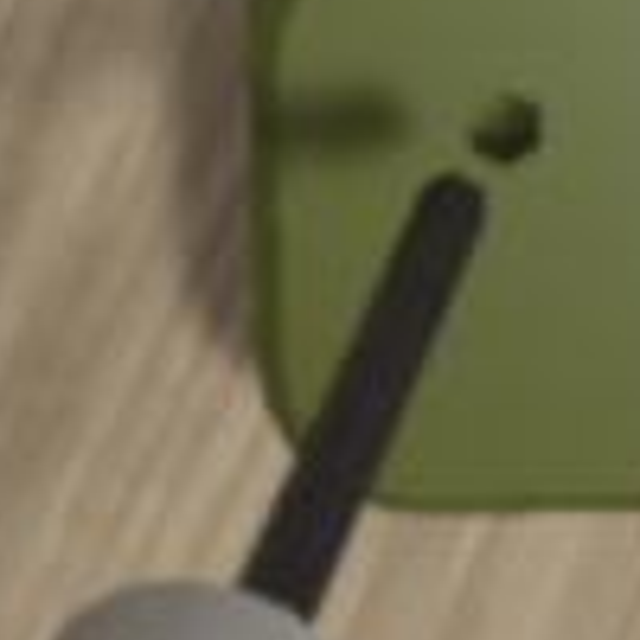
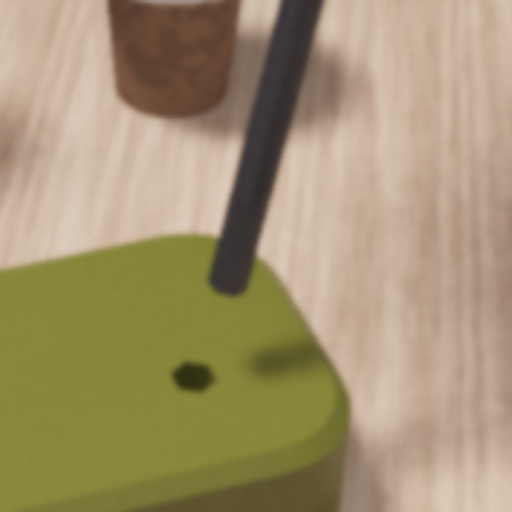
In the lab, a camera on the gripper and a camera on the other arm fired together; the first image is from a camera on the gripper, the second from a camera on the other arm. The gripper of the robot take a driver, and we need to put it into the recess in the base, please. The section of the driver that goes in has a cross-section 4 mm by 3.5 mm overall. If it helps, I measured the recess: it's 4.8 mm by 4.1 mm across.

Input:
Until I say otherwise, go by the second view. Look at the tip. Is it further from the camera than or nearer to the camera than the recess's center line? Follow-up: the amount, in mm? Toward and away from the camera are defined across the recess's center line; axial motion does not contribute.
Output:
2 mm further
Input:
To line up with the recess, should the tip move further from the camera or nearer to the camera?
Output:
nearer
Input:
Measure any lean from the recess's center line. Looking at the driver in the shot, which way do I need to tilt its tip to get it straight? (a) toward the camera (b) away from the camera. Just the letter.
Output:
b
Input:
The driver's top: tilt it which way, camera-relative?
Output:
Toward the camera.
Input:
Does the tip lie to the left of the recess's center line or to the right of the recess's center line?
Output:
right
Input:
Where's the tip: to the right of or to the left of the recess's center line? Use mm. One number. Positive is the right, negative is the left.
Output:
3
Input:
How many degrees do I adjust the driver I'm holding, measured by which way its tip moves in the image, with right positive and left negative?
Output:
10°
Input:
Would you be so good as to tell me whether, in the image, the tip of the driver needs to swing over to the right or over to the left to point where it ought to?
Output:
It needs to swing 10° over to the right.
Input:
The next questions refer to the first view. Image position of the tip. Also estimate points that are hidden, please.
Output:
(455, 200)
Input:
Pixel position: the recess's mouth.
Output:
(504, 128)
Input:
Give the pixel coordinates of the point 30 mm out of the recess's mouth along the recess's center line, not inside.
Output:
(543, 310)
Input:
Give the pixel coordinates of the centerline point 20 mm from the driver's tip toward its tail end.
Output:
(368, 395)
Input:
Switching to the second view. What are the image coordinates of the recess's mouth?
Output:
(193, 377)
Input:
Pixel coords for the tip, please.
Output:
(226, 289)
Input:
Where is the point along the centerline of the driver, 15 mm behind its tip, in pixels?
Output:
(262, 150)
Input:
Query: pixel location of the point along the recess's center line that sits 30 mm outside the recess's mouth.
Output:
(204, 138)
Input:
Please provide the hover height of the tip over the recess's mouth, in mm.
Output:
10
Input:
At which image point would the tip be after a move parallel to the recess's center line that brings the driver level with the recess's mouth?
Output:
(221, 364)
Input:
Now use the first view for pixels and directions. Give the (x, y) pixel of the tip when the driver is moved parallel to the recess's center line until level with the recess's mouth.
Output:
(446, 144)
